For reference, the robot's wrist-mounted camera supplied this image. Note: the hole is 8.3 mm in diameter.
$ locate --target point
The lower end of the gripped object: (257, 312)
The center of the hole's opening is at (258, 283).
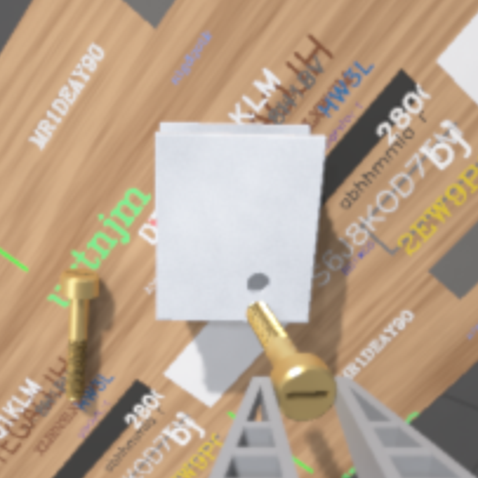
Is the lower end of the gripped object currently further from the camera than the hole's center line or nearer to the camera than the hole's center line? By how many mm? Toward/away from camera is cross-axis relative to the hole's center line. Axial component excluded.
further, 0.4 mm
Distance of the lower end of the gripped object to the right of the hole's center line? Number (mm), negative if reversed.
-2.6
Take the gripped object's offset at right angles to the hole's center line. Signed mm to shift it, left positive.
-2.6 mm
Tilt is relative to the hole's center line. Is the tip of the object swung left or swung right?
It's swung left.
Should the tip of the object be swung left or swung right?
It should be swung right.
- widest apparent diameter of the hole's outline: 24 px
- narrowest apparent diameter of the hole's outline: 22 px
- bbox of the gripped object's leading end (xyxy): [245, 301, 269, 323]
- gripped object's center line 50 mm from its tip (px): (301, 384)
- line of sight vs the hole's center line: 19 degrees
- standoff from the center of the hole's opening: 24.8 mm
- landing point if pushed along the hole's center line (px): (251, 286)
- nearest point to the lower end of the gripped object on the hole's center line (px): (265, 309)
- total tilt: 7 degrees
